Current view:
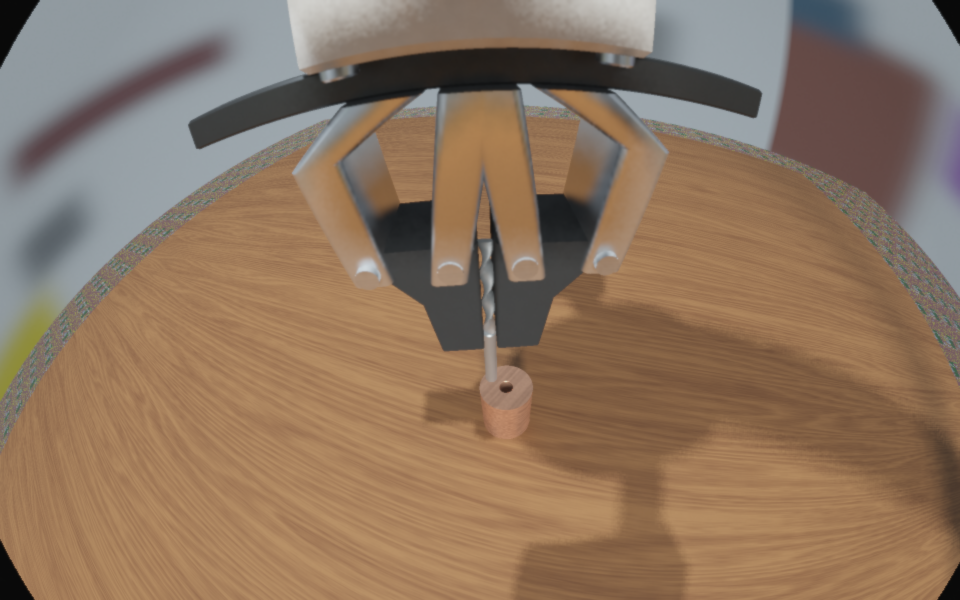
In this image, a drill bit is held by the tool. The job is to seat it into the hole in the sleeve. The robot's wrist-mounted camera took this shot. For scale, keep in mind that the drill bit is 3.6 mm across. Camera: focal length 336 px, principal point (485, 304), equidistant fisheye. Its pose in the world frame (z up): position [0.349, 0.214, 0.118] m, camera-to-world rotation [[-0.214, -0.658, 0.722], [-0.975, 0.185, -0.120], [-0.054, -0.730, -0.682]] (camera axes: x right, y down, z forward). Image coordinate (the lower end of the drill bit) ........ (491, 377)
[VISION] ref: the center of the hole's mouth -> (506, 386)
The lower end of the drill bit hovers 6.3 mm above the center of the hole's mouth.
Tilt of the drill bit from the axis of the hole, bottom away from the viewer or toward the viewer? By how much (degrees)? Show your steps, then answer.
If it were straight, the drill bit would be seen about 34° from end-on
It's seen about 32° from end-on
Its upper end leans 34 - 32 = 2° toward the viewer, so its bottom points away from the viewer
Answer: Away, 2°
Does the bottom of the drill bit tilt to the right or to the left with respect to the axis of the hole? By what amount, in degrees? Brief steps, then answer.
Bottom at (491, 377)
50 mm back along its center line: (485, 246)
If it were straight, that would be at (481, 241)
The difference has a component of 3.8 px to the right
At about 4.78 px/mm, that's 3.8 / 4.78 = 0.8 mm
Its upper end leans asin(0.8 / 50) = 1° that way, so its bottom points to the left
Answer: Left, 1°
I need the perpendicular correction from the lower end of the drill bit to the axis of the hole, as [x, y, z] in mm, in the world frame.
[-0.6, -4.6, 0.0]
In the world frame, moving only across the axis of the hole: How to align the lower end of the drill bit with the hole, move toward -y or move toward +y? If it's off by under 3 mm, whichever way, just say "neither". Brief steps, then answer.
Move to the right ≈ 4.6 mm, along [-0.20, -0.98, 0.00]
Move away from the viewer ≈ 0.4 mm, along [0.98, -0.20, 0.00]
y: 4.6 × -0.98 + 0.4 × -0.2 = -4.6 mm
Answer: -y
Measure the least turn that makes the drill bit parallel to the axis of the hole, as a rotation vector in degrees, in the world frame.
[0, 2, 0]
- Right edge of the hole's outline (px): (512, 386)
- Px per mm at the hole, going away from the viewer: 2.5
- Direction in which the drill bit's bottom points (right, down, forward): [0.04, 0.70, 0.71]
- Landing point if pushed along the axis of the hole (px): (492, 388)
